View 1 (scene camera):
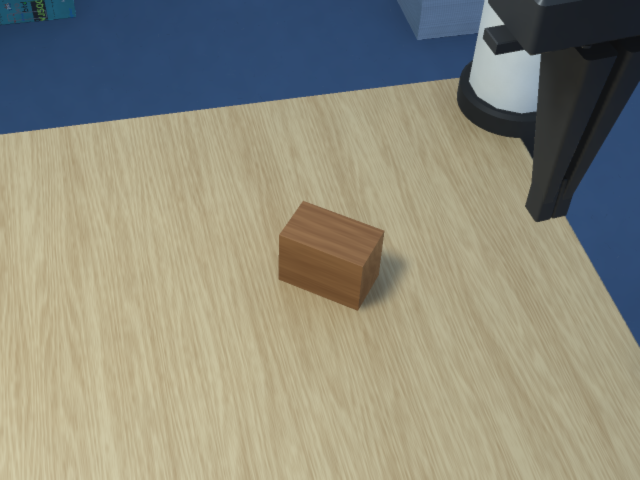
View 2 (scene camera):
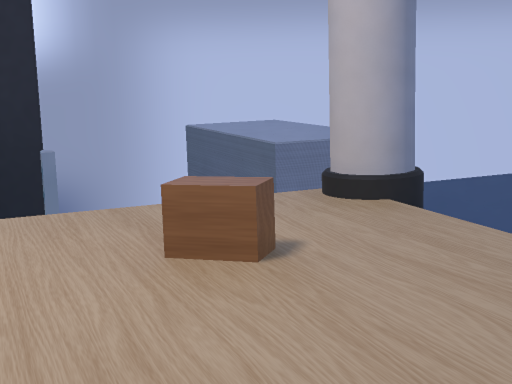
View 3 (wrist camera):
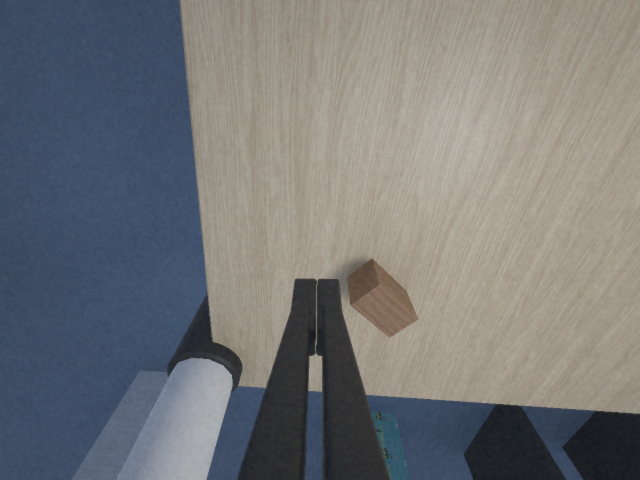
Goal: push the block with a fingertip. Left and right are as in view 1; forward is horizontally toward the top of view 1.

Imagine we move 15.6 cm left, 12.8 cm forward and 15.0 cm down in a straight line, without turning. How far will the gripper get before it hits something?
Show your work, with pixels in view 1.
Path of the gripper's tip: (545, 210) to (250, 222)
Height above the table: 16.4 cm to 1.4 cm
After 20.0 cm, a finger hits the block at (304, 211).
Answer: About 20.0 cm
